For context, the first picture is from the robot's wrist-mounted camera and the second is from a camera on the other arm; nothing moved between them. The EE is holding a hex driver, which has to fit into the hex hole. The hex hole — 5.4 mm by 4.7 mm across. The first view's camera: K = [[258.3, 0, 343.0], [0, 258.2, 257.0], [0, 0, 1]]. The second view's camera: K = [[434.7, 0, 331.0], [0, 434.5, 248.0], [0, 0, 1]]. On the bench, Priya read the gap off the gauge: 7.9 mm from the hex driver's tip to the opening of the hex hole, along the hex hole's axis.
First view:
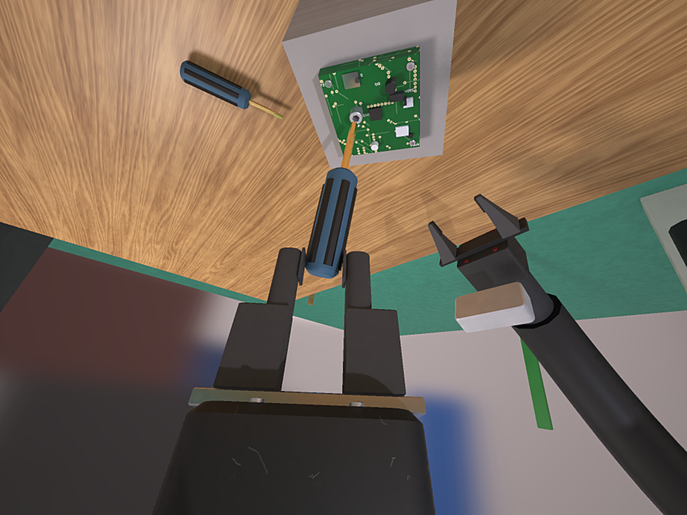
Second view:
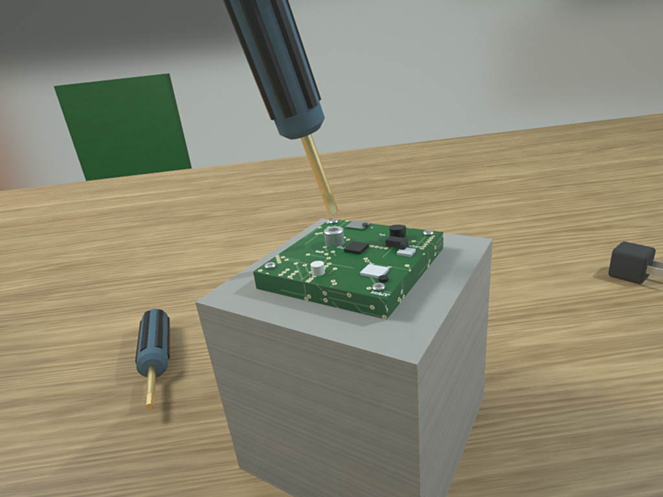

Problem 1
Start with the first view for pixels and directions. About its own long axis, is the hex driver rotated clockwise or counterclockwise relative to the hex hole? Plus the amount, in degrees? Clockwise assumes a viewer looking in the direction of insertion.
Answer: Hard to tell from this view: somewhere between 39° clockwise and 6° clockwise. I'd look again from closer, or from another side.
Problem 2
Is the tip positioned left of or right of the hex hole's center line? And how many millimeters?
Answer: 1 mm left
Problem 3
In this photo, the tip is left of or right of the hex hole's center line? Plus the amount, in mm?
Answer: 1 mm left
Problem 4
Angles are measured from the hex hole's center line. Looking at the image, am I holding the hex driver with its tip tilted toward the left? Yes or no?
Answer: No
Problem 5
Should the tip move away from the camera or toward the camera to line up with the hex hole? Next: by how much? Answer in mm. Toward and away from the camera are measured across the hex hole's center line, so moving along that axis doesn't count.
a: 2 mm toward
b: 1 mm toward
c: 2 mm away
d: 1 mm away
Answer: c
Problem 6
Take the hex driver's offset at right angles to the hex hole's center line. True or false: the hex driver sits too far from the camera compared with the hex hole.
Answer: False
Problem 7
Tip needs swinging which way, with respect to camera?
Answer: Away from the camera.
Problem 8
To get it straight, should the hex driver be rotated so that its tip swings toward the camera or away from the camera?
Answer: Away from the camera
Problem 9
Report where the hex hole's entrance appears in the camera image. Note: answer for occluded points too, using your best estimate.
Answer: (355, 118)
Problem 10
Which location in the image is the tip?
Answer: (354, 123)
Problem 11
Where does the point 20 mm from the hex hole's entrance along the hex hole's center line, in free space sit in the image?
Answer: (353, 137)
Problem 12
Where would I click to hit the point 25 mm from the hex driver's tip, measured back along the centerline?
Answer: (347, 154)
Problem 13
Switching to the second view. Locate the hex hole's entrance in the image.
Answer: (333, 229)
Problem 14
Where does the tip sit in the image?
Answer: (333, 212)
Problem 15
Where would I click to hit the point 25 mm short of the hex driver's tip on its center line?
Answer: (315, 163)
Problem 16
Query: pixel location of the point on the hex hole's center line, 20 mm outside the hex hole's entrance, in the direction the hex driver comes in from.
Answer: (329, 188)
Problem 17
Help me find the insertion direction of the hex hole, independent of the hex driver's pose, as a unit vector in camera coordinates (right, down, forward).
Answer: [0.10, 0.91, 0.41]
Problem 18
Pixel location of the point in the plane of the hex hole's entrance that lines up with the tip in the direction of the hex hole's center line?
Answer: (335, 228)
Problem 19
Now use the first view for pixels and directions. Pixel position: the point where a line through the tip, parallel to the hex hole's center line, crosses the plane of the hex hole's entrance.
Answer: (355, 116)
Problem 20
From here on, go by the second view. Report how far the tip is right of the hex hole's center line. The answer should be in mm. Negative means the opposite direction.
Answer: 1
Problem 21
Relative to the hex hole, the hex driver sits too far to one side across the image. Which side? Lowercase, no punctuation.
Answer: right
